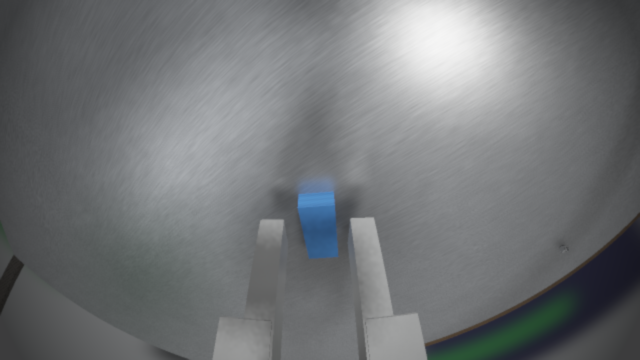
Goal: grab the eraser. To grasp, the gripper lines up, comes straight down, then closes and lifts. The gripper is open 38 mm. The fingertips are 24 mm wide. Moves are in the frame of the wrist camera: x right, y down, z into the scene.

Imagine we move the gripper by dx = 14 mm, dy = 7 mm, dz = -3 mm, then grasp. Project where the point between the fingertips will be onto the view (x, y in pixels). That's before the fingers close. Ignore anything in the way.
(340, 243)

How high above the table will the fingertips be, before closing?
22 mm

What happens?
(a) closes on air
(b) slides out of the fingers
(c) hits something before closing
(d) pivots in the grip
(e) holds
a
